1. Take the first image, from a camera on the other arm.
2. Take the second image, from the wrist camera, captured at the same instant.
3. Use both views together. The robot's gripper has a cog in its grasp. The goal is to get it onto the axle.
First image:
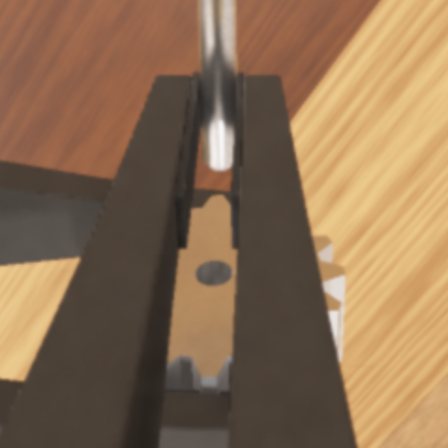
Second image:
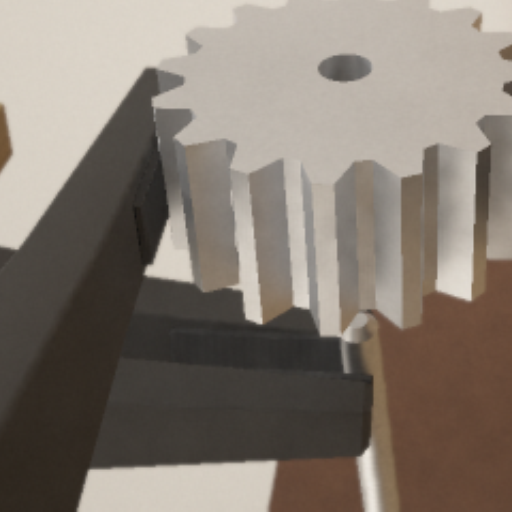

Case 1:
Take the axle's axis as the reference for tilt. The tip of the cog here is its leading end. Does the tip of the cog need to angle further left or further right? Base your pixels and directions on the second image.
Further right

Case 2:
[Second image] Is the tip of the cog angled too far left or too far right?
Too far left

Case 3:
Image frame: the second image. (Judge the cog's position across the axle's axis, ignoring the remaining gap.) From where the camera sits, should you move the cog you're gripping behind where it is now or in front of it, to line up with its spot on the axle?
Behind

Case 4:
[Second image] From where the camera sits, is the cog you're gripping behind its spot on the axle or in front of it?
In front
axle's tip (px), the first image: [220, 166]
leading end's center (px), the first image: [213, 273]
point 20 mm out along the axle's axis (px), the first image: [221, 259]
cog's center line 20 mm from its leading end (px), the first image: [217, 350]
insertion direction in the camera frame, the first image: [0.00, -0.93, -0.36]
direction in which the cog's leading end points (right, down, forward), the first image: [-0.01, -0.90, -0.43]
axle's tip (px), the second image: [357, 319]
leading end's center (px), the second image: [350, 202]
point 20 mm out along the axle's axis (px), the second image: [343, 218]
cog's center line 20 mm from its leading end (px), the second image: [345, 82]
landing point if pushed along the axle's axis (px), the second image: [366, 327]
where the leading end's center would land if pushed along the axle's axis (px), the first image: [211, 161]

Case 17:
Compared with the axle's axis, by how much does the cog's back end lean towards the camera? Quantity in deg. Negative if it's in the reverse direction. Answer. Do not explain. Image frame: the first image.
-4

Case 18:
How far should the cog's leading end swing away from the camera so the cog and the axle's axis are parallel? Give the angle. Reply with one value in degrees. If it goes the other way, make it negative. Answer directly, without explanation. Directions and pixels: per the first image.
4
